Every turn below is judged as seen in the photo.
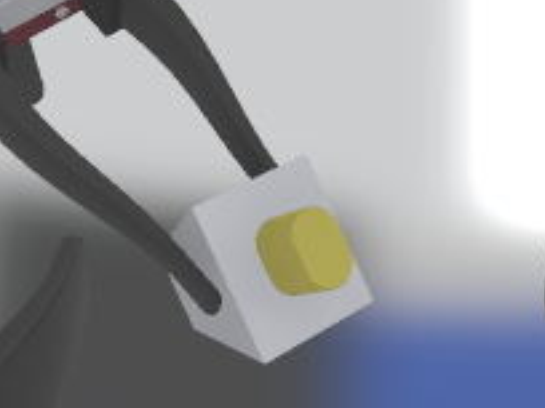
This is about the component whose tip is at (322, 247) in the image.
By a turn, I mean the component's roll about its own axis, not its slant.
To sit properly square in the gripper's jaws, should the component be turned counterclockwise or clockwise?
counterclockwise
